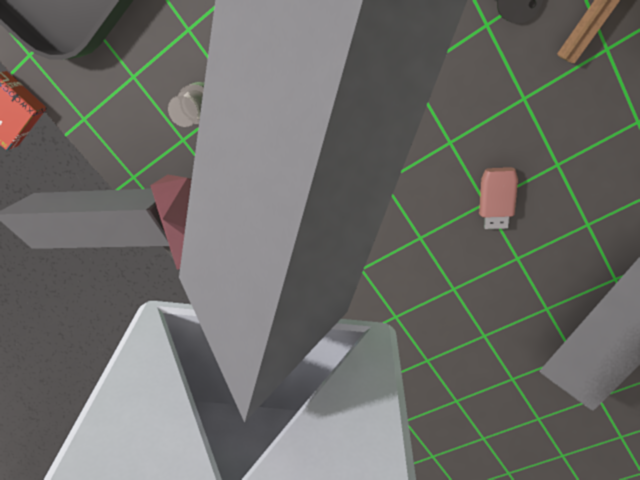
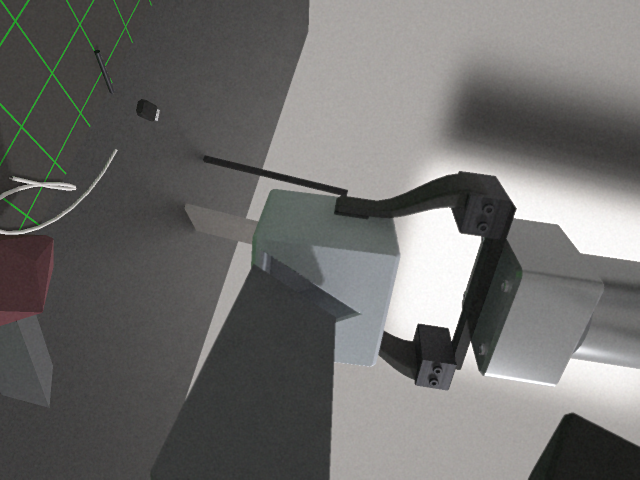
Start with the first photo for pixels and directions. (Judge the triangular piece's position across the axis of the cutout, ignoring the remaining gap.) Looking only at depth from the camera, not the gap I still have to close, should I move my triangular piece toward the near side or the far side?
Toward the near side.

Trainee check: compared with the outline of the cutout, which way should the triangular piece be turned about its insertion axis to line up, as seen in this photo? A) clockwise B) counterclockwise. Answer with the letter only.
A

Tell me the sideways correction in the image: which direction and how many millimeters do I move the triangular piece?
Left, 0.7 mm

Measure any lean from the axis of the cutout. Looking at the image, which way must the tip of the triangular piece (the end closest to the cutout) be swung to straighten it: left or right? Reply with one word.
right

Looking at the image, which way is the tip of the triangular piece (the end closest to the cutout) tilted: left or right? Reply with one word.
left

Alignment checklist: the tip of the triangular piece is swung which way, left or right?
left
